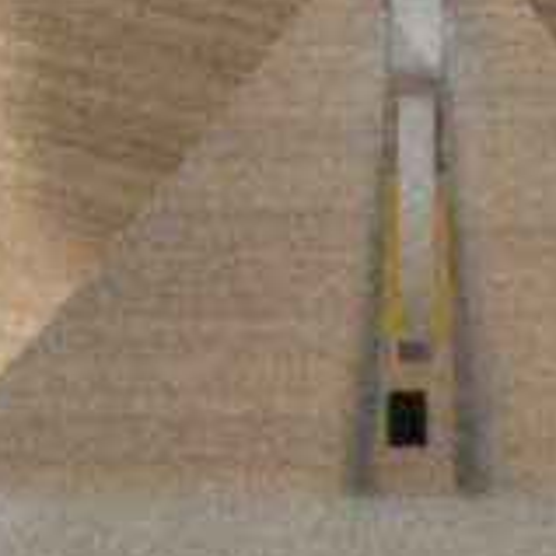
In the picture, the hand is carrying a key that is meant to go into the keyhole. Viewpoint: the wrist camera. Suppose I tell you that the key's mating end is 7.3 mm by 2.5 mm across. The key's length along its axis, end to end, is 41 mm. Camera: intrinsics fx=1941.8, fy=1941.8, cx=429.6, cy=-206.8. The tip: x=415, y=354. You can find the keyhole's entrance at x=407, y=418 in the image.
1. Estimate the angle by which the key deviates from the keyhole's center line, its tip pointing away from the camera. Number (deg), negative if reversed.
-1
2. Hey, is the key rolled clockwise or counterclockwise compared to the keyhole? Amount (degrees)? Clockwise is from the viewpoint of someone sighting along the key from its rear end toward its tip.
0 deg
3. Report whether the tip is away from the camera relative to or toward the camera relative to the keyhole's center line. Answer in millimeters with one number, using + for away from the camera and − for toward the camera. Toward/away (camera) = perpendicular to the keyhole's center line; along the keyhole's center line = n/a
-0.4
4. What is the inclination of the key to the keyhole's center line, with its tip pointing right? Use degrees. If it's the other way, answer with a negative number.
0
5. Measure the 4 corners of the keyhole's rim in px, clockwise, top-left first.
x=387, y=390, x=427, y=390, x=427, y=447, x=385, y=447
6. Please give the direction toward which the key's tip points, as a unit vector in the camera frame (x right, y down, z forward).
[0.00, 0.97, 0.23]
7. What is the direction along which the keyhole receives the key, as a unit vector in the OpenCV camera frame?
[0.00, 0.97, 0.25]
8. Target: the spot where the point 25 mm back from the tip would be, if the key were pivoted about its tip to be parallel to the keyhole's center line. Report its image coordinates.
x=416, y=54
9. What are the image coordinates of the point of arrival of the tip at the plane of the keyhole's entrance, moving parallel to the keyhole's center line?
x=415, y=420
